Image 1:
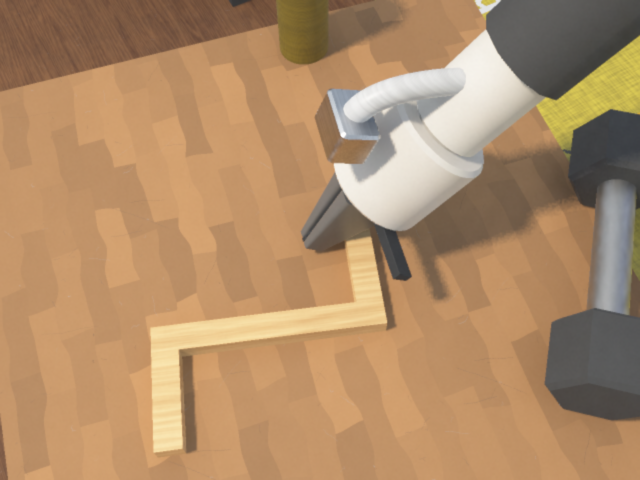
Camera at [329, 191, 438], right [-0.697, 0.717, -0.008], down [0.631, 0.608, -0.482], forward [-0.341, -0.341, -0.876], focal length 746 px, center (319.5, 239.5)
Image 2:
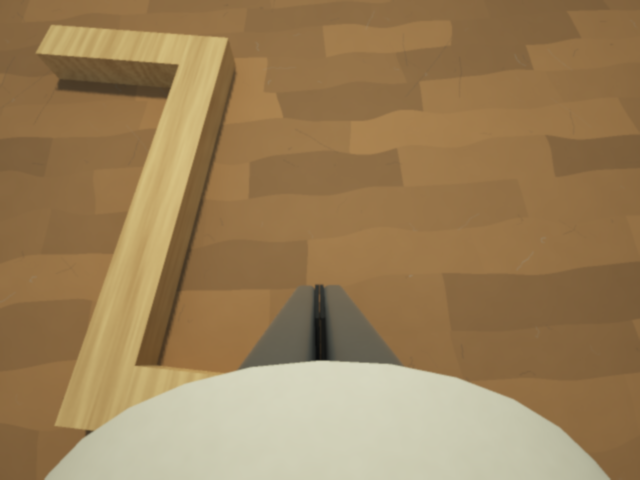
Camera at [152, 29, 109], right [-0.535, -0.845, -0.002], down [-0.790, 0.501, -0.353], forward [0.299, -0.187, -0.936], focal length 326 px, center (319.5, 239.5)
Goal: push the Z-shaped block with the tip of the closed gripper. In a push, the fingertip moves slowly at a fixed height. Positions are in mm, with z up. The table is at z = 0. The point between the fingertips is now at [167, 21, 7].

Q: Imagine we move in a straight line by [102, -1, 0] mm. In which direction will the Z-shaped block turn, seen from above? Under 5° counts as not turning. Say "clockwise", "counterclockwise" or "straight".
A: counterclockwise

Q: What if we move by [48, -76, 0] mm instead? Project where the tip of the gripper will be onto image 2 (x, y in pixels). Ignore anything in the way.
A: [416, 100]
